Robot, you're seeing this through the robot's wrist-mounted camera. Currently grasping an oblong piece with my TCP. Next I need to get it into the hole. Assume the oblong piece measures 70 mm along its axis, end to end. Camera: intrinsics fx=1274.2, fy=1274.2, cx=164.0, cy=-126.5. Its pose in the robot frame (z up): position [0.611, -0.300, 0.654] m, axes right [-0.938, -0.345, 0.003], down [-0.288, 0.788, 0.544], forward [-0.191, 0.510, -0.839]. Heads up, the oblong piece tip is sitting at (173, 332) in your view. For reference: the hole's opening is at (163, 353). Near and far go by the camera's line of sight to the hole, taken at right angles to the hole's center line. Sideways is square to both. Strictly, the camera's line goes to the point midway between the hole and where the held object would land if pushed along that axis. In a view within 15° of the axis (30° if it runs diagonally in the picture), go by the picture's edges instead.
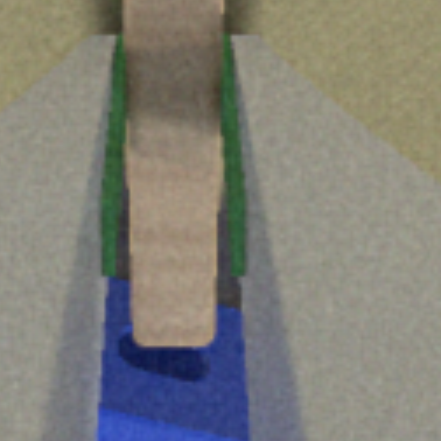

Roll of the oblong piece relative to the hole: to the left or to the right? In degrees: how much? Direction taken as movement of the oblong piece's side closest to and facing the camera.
left, 1°
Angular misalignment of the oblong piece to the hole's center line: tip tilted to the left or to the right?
right
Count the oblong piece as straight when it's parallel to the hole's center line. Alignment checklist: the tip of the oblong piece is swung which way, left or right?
right
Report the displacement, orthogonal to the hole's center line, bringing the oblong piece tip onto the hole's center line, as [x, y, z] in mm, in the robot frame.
[-0.2, 0.0, 0.0]
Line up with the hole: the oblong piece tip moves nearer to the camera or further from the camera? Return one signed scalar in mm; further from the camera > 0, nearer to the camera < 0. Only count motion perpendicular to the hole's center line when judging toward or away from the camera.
0.1
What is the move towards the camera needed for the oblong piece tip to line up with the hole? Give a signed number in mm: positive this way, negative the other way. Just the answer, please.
-0.1
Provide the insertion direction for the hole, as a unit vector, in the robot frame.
[0.02, 1.00, 0.00]
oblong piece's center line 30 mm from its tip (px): (173, 86)
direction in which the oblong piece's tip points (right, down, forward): [0.00, 0.84, 0.54]
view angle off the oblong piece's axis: 38°
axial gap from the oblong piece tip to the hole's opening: 3.2 mm
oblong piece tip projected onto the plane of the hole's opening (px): (160, 353)
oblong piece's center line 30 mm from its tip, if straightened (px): (313, 108)
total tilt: 22°
